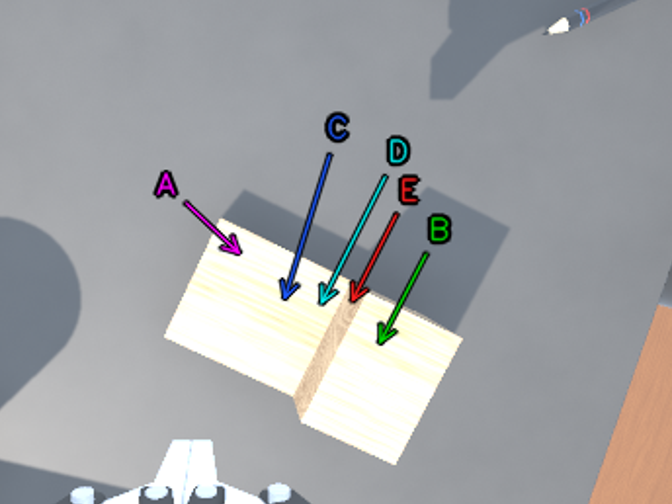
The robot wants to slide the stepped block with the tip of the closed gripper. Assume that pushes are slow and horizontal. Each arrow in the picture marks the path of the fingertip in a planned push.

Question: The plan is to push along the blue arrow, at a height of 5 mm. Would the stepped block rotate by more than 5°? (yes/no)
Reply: yes
